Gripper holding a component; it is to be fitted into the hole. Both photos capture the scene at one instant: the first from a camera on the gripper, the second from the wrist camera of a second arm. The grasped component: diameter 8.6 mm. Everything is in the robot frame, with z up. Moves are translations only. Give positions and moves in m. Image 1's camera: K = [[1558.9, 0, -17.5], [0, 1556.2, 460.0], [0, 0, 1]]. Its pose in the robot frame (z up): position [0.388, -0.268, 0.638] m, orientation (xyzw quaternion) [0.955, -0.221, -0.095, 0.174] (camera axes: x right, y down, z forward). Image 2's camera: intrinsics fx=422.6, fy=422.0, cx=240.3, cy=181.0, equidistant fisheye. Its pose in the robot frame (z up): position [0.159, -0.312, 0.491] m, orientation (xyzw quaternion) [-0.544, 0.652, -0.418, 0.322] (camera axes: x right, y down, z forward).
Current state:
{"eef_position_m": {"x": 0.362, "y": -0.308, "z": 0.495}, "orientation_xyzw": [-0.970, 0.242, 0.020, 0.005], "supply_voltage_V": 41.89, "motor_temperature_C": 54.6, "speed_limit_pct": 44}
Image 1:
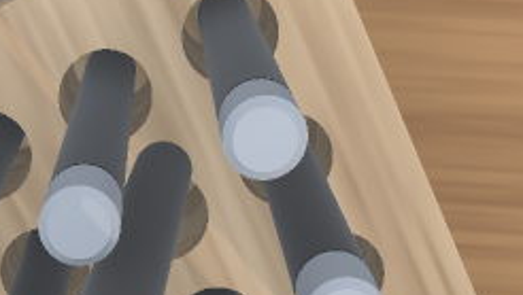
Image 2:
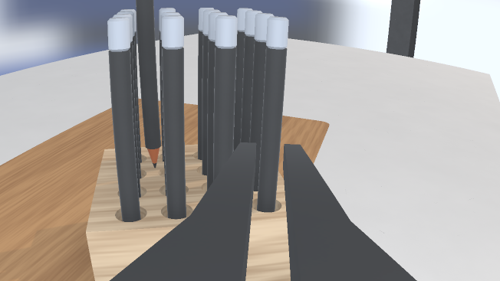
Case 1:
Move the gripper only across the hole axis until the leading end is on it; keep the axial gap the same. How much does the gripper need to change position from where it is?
{"x": -0.005, "y": -0.009, "z": 0.000}
